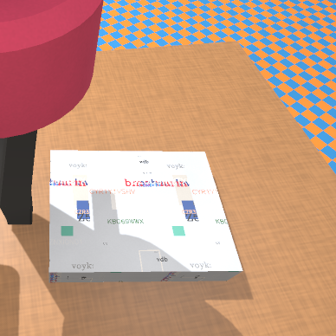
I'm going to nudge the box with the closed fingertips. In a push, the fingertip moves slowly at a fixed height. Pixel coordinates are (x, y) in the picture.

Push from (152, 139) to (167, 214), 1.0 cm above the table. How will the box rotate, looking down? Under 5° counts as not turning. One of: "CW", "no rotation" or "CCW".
CW
